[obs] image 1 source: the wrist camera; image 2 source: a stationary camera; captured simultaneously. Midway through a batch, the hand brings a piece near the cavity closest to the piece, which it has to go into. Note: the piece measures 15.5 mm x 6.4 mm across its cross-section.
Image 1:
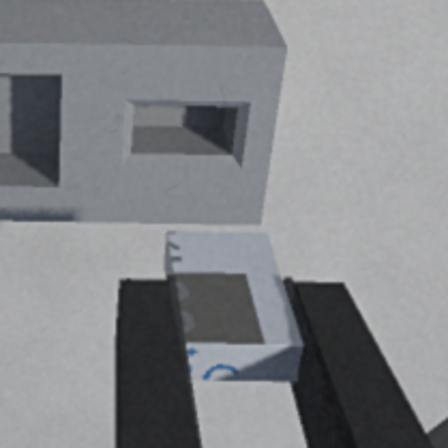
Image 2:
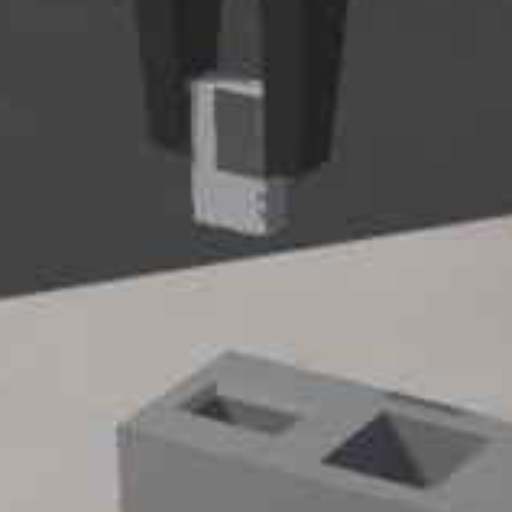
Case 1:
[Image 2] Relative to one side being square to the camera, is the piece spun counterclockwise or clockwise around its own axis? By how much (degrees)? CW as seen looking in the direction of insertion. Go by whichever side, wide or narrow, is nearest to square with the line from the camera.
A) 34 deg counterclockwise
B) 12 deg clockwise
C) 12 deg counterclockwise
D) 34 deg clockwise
D
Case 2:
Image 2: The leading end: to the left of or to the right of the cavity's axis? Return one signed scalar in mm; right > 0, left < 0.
0
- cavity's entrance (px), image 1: (184, 134)
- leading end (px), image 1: (214, 248)
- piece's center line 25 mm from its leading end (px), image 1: (239, 352)
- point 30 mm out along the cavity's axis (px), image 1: (204, 219)
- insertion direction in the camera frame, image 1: [0.02, -0.53, 0.85]
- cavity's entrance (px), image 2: (245, 408)
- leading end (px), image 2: (239, 223)
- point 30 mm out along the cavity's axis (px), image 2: (241, 263)
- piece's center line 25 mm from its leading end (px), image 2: (236, 95)
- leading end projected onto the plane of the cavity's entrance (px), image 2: (244, 406)
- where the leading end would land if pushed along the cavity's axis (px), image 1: (187, 136)
